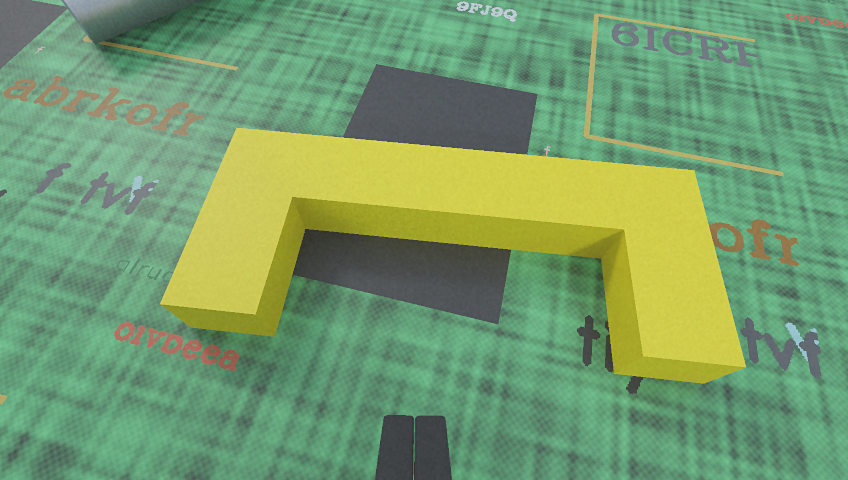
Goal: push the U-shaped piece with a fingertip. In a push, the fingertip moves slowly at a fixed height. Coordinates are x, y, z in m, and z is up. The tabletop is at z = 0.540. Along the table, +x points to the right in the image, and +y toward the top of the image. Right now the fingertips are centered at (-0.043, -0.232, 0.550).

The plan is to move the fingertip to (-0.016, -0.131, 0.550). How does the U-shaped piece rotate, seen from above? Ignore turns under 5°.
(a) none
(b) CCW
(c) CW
b
